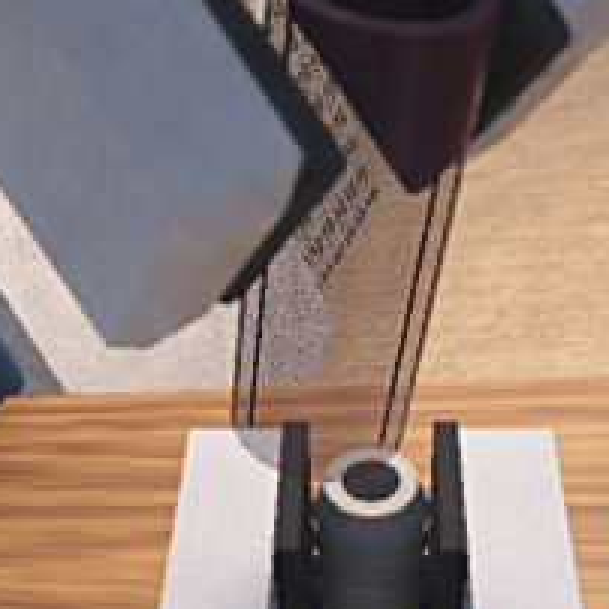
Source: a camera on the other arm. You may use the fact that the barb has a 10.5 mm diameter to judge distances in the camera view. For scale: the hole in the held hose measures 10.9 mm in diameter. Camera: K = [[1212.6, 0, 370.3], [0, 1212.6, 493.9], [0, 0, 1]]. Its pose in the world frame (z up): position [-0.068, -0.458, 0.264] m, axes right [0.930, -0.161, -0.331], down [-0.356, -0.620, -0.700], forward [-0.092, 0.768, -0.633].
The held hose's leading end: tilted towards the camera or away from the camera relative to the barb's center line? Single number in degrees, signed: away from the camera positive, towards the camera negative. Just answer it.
1.5
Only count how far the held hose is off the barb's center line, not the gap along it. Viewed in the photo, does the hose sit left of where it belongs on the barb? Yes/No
Yes
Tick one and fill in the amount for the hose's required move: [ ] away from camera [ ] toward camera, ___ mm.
Away from camera, 3 mm
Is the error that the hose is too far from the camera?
No
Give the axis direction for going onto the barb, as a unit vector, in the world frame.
[-0.31, 0.12, -0.94]
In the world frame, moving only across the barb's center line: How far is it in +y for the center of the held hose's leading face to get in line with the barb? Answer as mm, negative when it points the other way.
2
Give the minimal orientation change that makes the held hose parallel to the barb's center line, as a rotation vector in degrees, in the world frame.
[-3, -8, 0]
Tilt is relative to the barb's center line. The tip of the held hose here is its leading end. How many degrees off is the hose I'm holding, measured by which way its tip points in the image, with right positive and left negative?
-8.2°
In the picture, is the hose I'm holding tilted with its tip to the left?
Yes
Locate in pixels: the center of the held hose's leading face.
[317, 421]
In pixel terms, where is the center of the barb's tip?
[370, 481]
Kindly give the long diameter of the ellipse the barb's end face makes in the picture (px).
94
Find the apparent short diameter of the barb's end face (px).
67
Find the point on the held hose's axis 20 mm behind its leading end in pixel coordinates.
[351, 206]
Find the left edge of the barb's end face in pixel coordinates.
[323, 481]
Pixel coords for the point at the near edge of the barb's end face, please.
[372, 515]
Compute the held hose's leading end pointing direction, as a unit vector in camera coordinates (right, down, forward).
[-0.14, 0.67, 0.72]
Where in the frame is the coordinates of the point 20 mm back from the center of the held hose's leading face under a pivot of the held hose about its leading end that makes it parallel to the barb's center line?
[308, 200]
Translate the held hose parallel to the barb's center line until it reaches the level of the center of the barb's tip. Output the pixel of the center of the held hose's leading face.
[321, 504]
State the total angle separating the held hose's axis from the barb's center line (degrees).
8.3
